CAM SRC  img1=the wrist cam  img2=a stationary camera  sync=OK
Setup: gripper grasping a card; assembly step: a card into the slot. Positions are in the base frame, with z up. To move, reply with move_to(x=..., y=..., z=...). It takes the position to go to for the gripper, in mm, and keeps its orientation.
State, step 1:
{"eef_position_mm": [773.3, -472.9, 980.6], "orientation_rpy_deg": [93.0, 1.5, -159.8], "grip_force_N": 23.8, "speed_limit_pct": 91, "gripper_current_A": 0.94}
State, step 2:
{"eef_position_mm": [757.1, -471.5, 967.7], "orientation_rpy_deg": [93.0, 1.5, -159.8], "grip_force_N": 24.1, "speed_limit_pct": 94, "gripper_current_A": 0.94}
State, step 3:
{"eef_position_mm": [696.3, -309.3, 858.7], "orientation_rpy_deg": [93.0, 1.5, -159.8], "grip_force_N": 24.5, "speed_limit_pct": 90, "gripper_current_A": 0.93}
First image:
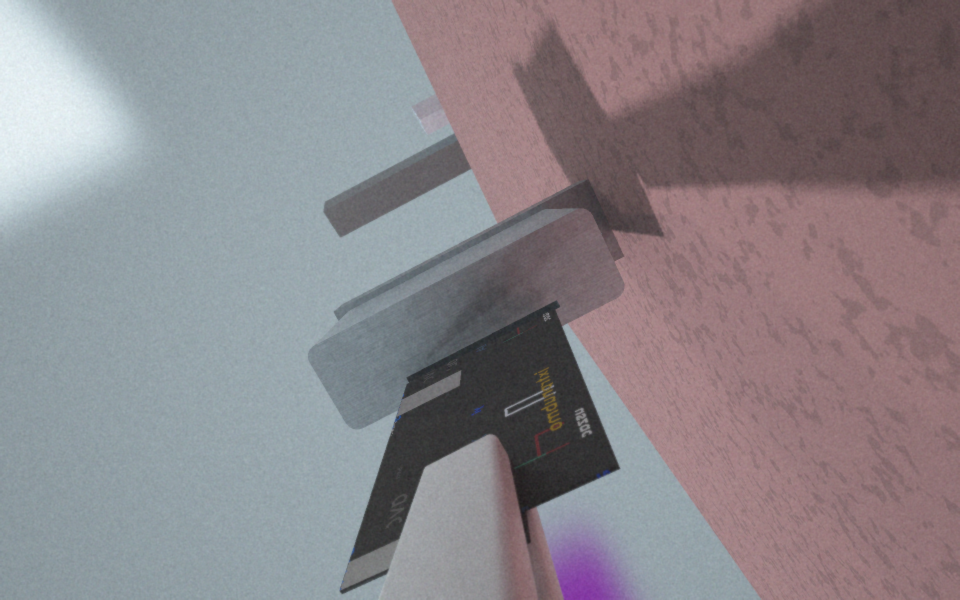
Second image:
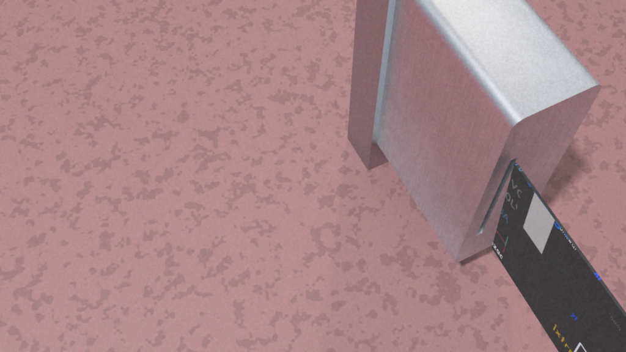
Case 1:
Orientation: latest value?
[93.0, 1.5, -159.8]
